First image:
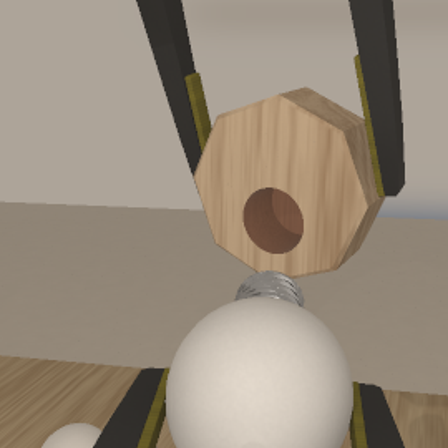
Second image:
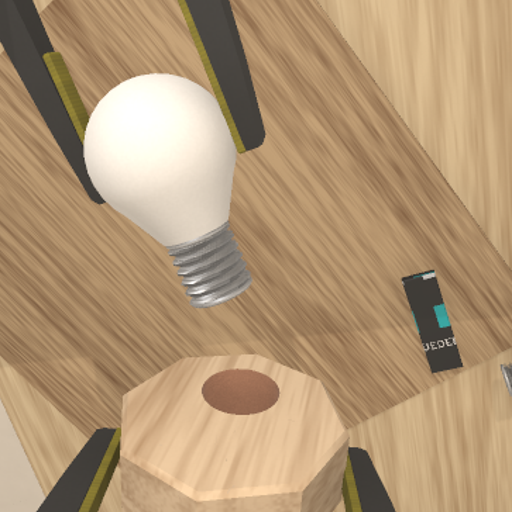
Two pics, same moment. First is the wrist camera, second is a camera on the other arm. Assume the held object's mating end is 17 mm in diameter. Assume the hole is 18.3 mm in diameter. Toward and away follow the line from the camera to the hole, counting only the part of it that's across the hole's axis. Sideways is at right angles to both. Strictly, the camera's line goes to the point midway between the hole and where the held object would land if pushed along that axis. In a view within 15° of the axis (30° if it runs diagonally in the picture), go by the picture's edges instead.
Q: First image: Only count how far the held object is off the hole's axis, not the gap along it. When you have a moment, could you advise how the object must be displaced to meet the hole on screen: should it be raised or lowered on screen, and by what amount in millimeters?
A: Raised, 15.9 mm
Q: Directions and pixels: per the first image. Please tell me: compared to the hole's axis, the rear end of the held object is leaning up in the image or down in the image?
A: Down
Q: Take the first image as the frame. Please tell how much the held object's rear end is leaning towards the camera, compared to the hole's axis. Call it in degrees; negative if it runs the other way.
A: 18.6
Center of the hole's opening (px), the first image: [272, 221]
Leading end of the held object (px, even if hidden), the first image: [269, 301]
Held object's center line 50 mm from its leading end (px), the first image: [255, 434]
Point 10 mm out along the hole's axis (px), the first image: [254, 232]
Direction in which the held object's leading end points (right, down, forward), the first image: [0.01, -0.20, 0.98]
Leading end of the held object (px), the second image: [222, 293]
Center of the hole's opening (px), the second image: [240, 390]
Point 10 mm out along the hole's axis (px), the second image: [242, 353]
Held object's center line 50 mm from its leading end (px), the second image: [140, 101]
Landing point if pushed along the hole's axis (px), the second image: [220, 355]
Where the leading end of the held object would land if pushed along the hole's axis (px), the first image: [300, 275]
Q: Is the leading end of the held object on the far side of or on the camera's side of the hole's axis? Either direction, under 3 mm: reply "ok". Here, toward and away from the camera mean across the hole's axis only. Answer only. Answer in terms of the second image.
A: Far side
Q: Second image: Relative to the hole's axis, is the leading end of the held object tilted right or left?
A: Right
